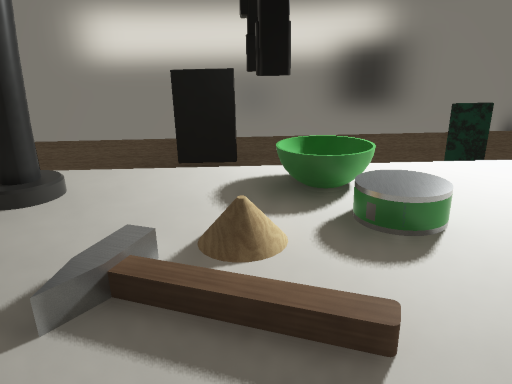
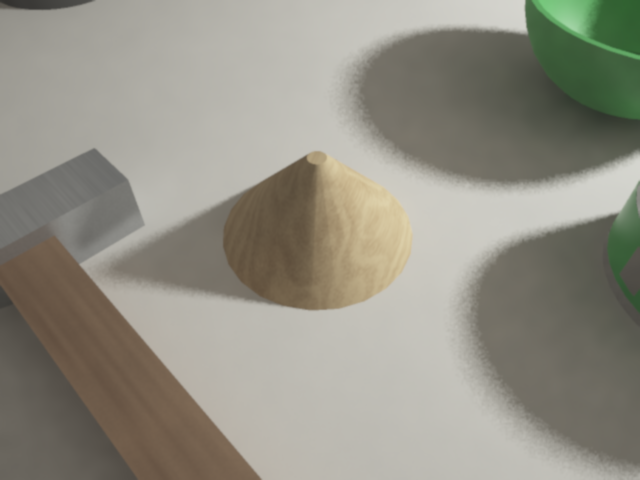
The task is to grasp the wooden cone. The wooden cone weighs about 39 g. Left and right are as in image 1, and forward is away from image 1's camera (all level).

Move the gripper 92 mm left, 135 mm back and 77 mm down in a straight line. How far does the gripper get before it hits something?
All the way
